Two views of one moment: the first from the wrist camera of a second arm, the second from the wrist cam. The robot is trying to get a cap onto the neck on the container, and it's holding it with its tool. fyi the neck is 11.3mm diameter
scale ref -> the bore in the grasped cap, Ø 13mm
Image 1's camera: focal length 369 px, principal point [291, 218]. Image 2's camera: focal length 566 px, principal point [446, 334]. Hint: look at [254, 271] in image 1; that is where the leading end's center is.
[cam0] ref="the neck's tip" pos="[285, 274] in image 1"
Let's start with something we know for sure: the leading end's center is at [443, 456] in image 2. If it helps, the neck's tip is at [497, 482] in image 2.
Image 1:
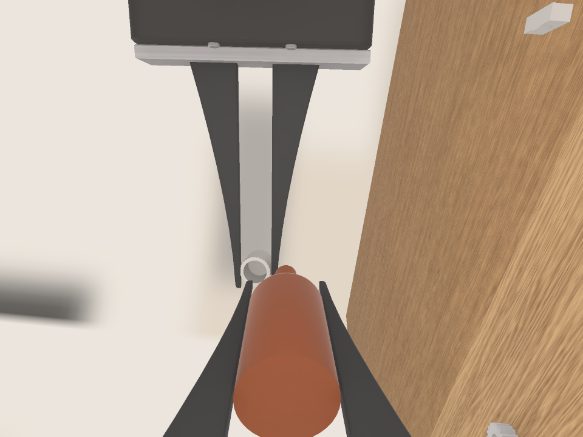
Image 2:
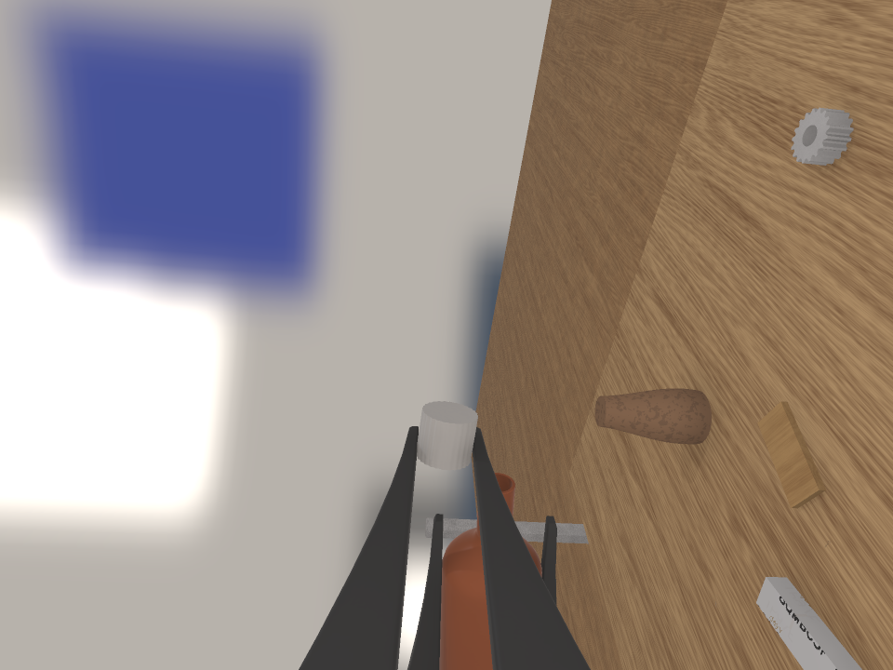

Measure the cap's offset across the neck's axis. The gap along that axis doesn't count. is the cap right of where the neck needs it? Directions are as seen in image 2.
no
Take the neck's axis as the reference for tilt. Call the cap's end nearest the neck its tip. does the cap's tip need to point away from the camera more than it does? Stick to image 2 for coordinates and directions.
yes
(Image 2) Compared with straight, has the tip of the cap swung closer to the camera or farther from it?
closer
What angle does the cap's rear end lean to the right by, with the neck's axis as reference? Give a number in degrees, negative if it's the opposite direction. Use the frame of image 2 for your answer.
7
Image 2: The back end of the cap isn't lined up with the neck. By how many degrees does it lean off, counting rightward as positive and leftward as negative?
+7°
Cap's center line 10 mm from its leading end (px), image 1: [258, 266]
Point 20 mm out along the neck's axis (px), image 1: [285, 259]
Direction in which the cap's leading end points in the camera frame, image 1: [-0.10, 0.19, -0.98]
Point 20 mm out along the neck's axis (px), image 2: [500, 425]
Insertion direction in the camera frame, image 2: [-0.02, 0.93, 0.36]
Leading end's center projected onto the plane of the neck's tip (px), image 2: [442, 477]
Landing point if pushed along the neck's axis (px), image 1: [253, 278]
